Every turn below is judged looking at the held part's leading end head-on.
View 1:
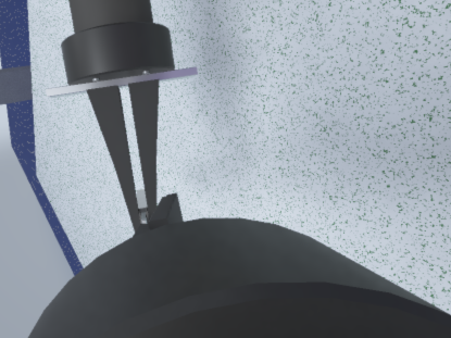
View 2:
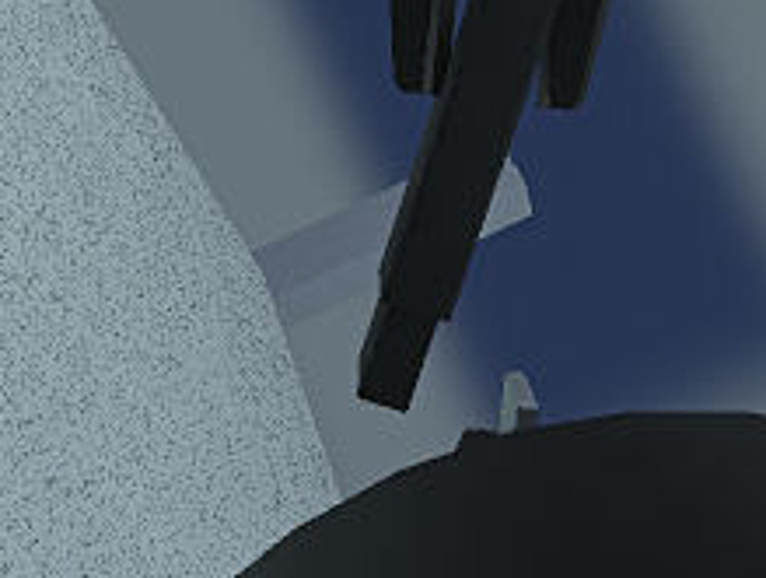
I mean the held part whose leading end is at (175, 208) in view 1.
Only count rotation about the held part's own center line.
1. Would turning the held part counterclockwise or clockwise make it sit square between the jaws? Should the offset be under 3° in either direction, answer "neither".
Counterclockwise
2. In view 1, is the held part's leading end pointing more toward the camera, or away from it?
Away
